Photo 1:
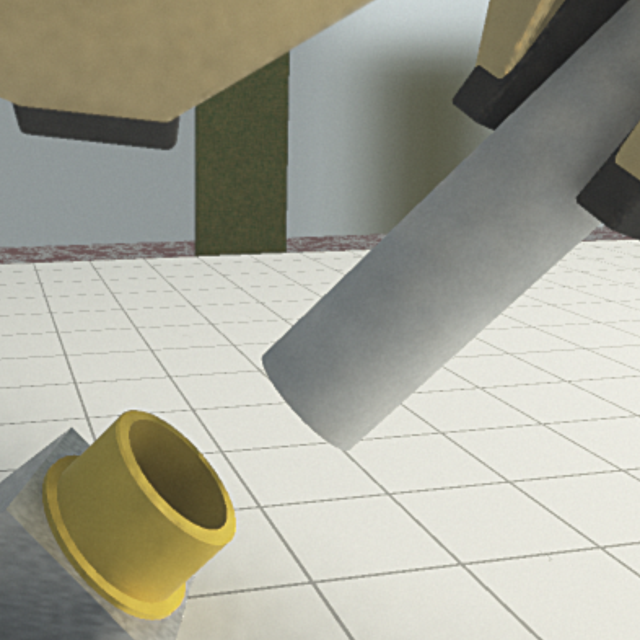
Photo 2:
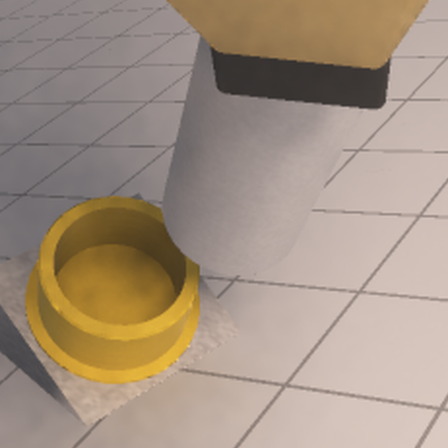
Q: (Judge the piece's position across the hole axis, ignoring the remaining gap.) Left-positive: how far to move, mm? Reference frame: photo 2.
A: 13.9 mm
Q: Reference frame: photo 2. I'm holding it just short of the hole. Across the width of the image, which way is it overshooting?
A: To the right.
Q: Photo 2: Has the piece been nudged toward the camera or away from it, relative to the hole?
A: Away from it
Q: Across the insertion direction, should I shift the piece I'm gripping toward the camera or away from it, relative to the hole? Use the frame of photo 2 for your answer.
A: I should shift it toward the camera.
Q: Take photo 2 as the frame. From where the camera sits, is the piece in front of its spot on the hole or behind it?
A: behind
